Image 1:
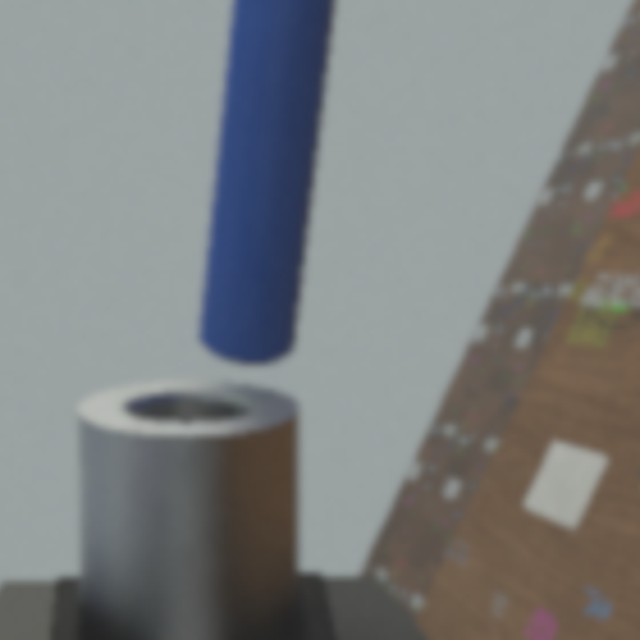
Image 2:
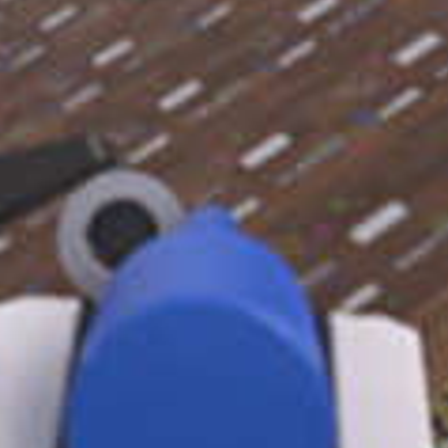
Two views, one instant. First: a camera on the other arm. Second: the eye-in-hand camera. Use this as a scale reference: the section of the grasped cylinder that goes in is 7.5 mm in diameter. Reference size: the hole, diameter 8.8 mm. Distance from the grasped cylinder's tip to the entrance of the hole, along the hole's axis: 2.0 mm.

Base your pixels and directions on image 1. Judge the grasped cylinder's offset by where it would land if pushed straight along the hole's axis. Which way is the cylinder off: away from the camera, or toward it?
away
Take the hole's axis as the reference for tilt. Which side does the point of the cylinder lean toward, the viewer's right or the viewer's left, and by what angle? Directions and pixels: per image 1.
The viewer's left, 6°
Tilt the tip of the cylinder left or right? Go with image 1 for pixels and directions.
Right
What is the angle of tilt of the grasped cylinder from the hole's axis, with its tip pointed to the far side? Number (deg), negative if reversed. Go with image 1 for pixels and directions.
+9
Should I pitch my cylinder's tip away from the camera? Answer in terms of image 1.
No.
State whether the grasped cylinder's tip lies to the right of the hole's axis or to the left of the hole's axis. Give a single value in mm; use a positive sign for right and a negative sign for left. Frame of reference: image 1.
+4.1
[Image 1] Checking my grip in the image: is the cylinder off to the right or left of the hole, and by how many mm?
Right, 4.1 mm
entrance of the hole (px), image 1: (189,406)
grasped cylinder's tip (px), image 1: (245,350)
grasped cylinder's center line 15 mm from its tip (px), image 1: (266,161)
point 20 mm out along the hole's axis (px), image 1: (187,126)
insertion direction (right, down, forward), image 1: [0.00, 0.99, 0.13]
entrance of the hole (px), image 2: (123,237)
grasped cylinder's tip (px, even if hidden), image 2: (208,235)
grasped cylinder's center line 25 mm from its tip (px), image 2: (206,290)
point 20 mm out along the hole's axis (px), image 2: (126,248)
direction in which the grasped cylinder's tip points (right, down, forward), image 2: [0.01, -0.02, 1.00]
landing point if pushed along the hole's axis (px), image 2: (207,234)
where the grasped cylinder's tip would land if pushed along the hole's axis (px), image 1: (245,376)
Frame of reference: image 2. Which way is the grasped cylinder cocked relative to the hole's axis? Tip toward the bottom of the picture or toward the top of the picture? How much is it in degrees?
up, 9°
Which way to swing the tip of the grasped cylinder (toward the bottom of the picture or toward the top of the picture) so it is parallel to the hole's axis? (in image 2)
down
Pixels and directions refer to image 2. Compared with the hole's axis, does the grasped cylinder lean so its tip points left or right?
right
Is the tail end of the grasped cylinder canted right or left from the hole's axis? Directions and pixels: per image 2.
left
